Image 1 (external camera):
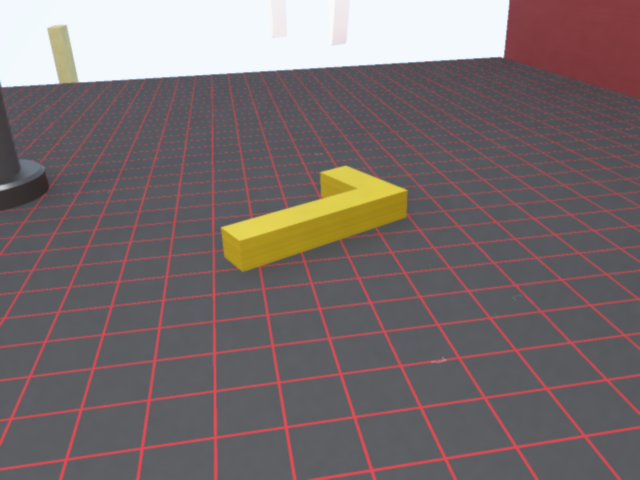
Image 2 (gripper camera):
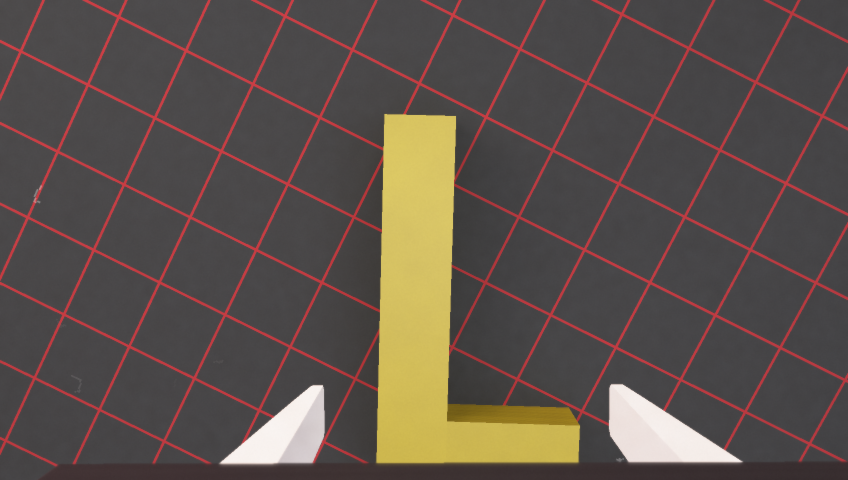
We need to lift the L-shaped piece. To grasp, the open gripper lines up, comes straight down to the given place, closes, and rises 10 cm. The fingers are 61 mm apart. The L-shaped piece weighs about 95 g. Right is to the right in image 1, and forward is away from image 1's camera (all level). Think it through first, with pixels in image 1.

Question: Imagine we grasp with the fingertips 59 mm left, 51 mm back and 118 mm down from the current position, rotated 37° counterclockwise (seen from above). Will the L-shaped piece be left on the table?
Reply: Open fingertips: (179, 241) and (265, 250)
Their height above the table: 13 mm
Way in: clear.
The fingers overlap it by 9 mm from their tips.
They meet a corner or a slope.
That's too steep for friction to hold.
Answer: Yes
